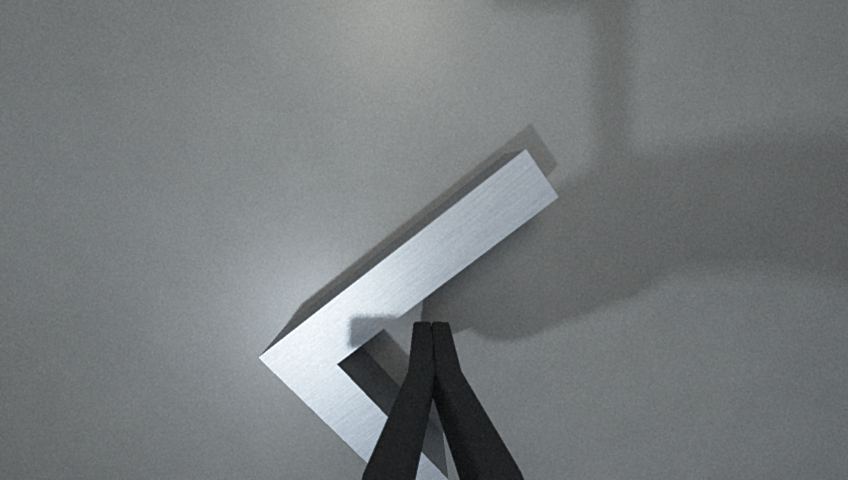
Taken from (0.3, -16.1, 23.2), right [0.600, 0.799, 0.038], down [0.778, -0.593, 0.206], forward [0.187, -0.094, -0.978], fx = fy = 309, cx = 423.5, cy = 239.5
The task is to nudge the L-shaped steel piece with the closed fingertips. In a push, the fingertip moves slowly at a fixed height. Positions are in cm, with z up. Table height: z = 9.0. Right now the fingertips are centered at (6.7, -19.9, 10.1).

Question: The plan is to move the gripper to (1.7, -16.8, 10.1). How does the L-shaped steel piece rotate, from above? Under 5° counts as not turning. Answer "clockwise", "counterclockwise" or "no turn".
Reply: counterclockwise
